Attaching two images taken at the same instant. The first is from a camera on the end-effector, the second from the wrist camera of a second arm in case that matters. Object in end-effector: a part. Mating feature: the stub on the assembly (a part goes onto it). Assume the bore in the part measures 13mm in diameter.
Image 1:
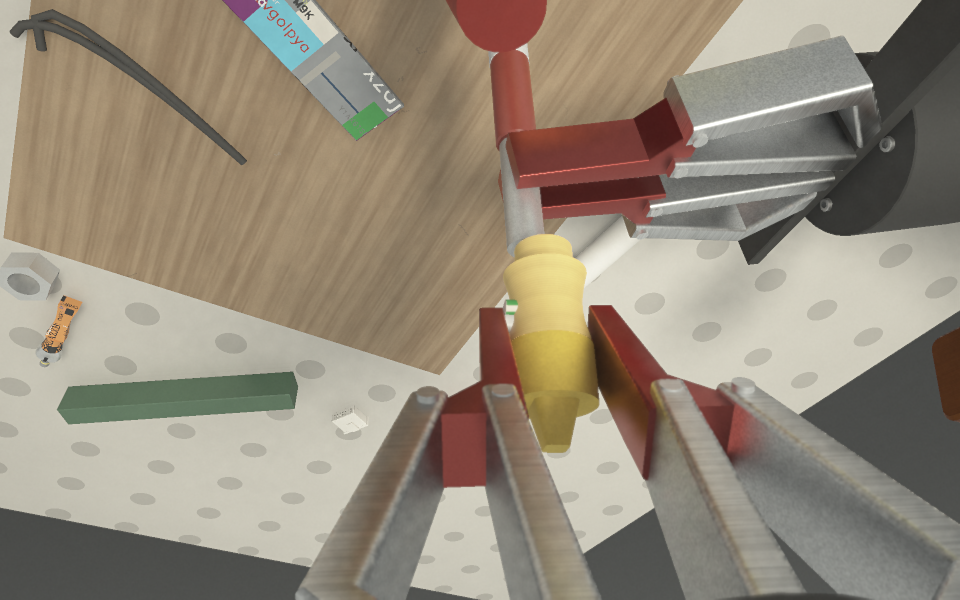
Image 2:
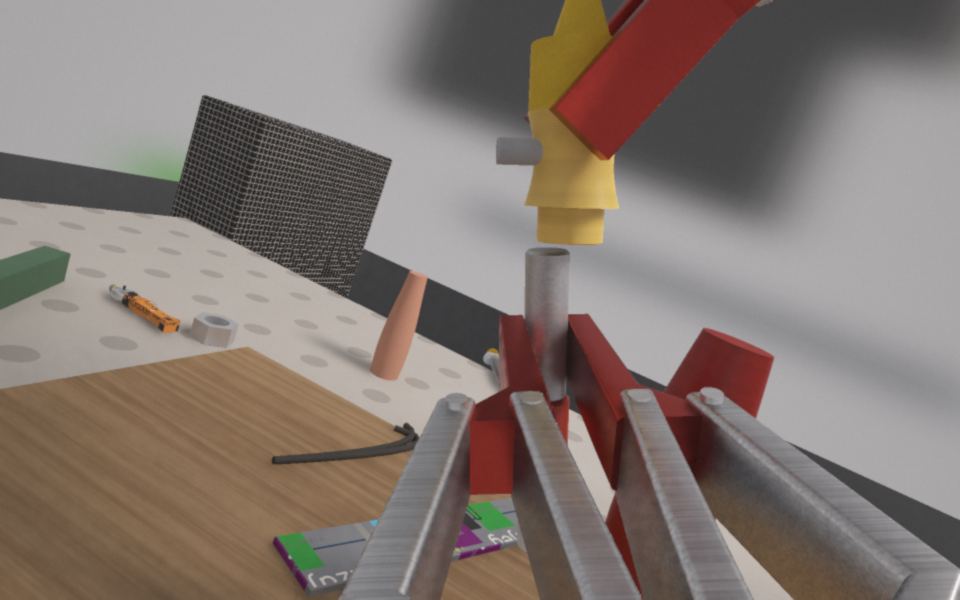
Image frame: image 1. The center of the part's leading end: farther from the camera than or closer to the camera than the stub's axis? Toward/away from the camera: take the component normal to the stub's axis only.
Closer

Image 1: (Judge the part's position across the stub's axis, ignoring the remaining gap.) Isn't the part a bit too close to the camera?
Yes

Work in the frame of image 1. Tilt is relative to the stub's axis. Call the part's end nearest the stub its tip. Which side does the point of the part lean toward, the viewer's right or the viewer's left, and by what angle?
The viewer's right, 2.0°

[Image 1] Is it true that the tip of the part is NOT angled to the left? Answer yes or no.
yes

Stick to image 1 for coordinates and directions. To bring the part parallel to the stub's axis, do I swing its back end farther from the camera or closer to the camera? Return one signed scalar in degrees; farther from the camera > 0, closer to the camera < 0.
2.5

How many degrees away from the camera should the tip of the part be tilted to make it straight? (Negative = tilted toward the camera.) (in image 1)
-2.5°
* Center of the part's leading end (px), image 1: [542, 249]
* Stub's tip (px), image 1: [526, 250]
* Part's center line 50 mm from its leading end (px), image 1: [553, 409]
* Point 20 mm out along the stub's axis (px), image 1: [532, 309]
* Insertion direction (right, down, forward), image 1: [-0.04, -0.90, 0.44]
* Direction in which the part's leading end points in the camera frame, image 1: [0.00, -0.88, 0.48]
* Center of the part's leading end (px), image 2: [569, 242]
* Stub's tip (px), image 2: [547, 249]
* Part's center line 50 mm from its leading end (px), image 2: [580, 41]
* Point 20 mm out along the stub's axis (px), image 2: [549, 174]
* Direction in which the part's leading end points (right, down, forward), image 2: [-0.03, 0.98, 0.17]
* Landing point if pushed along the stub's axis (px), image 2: [568, 251]
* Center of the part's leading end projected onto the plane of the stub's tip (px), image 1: [542, 242]
